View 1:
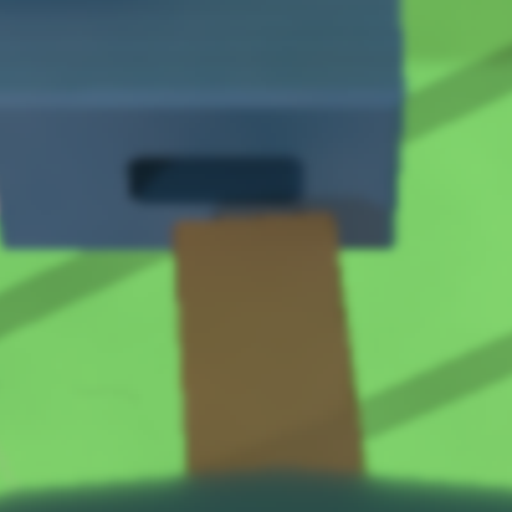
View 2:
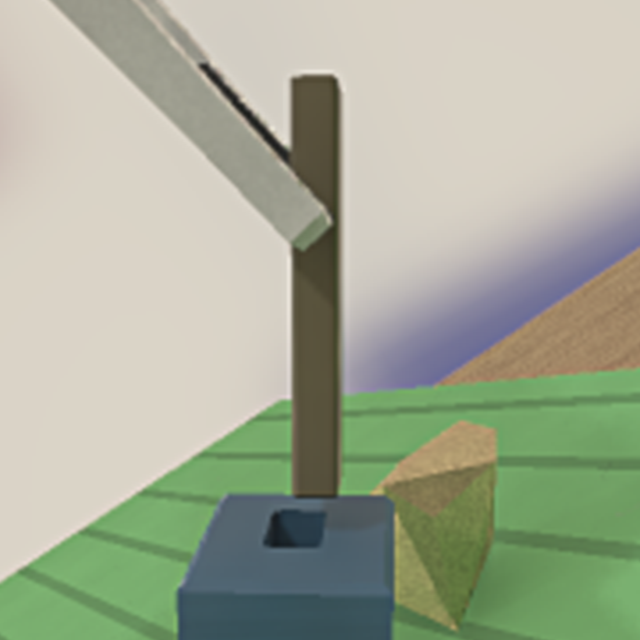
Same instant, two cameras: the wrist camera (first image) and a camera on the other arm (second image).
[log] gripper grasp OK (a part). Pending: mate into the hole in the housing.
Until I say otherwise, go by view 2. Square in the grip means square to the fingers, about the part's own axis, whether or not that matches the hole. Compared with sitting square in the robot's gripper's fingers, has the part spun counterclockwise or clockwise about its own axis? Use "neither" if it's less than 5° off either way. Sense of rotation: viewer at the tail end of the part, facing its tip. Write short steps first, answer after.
Across its tip, its midline runs from [296, 487] to [340, 488]
Square in the fingers, that would run from [296, 487] to [340, 488]
So it's rolled about 0°
=> neither
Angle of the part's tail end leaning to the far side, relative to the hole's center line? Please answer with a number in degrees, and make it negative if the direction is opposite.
+5
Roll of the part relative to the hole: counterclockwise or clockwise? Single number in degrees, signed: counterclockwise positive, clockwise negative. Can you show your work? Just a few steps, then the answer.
Across its tip, its midline runs from [296, 487] to [340, 488]
Matched to the hole, that would run from [296, 487] to [340, 488]
So it's rolled about 0°
=> 0
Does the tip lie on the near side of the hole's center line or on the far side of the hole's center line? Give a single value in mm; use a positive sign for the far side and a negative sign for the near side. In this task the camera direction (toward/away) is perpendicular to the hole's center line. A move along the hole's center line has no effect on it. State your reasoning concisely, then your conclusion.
View 2: tip at [318, 487], hole at [295, 528]
View 1: tip at [253, 232], hole at [216, 180]
Let g be the gap along the axis, d the offset away from view 2's camera, and s the offset to the right in view 2
s ≈ 2.8 mm
In view 2 it looks 5.1 mm out along the axis: 0.96 g + 0.28 d = 5.1
In view 1 it looks 3.7 mm across the axis (right is positive): 0.99 d + 0.1 s = 3.7
Solving: g = 4.3 mm, d = 3.5 mm
=> +3.5
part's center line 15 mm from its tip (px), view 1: [265, 358]
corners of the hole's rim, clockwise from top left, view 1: [124, 156], [305, 156], [305, 203], [129, 203]
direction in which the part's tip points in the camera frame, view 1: [-0.07, -0.76, 0.64]
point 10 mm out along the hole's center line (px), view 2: [295, 449]
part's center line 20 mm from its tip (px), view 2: [317, 328]
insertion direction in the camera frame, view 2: [0.01, 0.97, 0.25]
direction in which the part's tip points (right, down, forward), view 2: [0.01, 0.98, 0.18]
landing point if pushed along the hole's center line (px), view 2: [318, 520]
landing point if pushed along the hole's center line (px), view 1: [253, 197]
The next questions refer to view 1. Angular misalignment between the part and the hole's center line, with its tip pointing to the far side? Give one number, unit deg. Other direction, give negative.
+1
